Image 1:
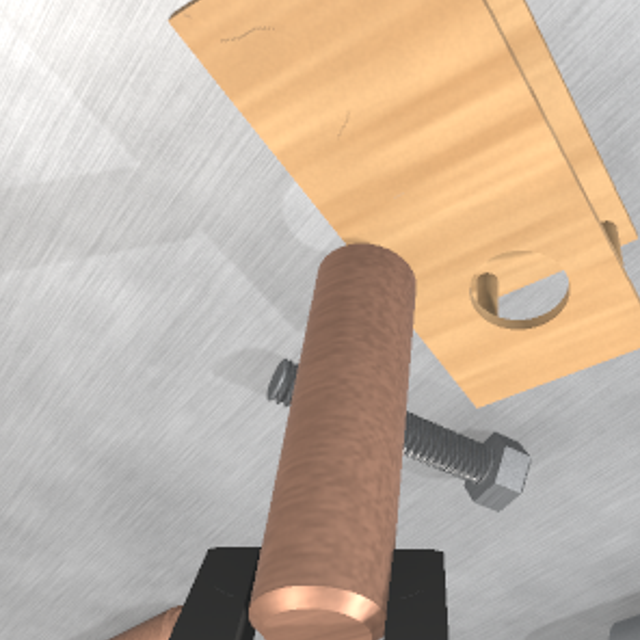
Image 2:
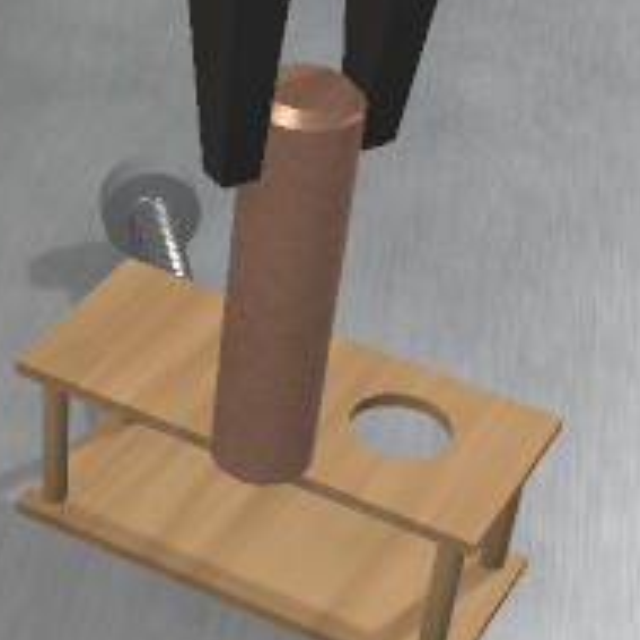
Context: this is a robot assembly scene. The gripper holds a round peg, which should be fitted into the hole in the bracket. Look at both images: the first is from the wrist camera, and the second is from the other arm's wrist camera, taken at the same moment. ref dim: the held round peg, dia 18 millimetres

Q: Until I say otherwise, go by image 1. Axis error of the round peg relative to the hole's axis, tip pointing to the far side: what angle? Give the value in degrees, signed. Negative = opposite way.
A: -1

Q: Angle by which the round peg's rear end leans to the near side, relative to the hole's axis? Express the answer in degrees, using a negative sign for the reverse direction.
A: -1

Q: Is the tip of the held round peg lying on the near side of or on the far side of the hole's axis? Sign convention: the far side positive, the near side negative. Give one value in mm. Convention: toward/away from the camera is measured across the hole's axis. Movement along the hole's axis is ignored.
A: -1.6

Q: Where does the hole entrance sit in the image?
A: (519, 291)

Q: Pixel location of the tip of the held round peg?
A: (367, 276)

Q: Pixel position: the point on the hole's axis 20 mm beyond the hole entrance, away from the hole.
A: (522, 366)

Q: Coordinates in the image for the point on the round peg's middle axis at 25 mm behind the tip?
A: (354, 374)

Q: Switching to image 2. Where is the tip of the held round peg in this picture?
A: (260, 459)

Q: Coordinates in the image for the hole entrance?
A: (400, 425)

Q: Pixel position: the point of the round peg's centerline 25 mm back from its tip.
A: (275, 342)

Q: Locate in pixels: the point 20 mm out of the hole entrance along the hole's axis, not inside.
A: (416, 333)

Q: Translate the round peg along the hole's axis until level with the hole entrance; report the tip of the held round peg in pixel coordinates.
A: (260, 460)

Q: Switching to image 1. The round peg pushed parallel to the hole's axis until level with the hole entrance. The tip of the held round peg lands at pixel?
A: (368, 275)
